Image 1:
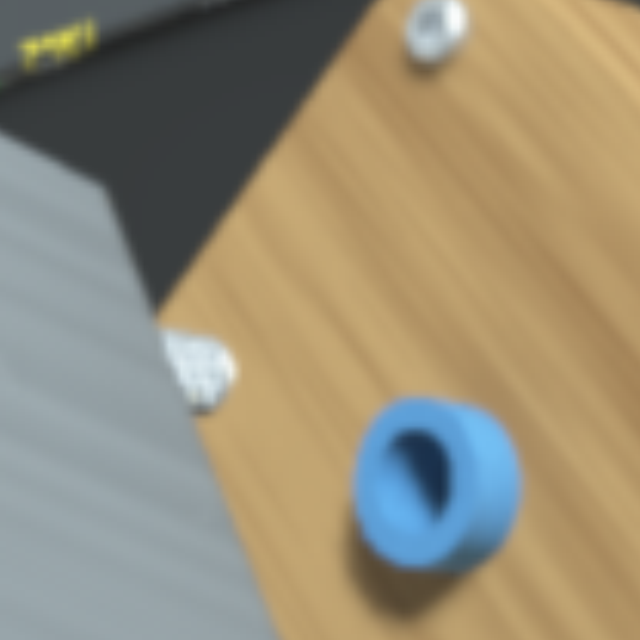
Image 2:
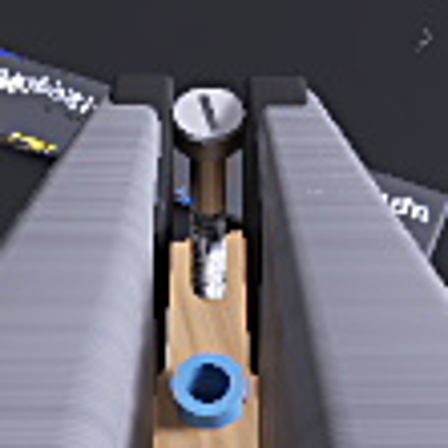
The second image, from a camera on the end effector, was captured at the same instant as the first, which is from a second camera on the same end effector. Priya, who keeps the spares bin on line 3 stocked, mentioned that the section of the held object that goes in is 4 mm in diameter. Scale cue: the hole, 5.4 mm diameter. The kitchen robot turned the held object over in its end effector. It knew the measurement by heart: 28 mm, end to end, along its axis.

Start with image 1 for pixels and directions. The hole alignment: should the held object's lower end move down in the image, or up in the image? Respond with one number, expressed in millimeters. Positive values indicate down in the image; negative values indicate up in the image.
3.1
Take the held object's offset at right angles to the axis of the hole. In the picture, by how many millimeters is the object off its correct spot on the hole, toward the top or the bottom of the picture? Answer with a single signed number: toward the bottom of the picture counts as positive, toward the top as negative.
-3.1 mm
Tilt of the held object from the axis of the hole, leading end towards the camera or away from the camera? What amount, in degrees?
Hard to tell from this view: probably between 22° towards and 6° away. I'd look again from closer, or from another side.
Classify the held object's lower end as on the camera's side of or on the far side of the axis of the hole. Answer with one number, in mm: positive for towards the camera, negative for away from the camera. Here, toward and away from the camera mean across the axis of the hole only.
-2.7
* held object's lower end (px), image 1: (206, 377)
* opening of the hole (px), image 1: (414, 480)
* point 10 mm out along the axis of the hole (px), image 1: (279, 455)
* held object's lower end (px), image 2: (207, 286)
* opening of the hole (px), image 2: (207, 382)
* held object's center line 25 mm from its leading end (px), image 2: (208, 131)
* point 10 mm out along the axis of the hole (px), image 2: (208, 333)
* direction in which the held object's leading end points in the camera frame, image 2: [-0.01, 0.75, 0.67]
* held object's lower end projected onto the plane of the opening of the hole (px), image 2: (207, 353)
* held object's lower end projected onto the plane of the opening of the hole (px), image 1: (384, 413)
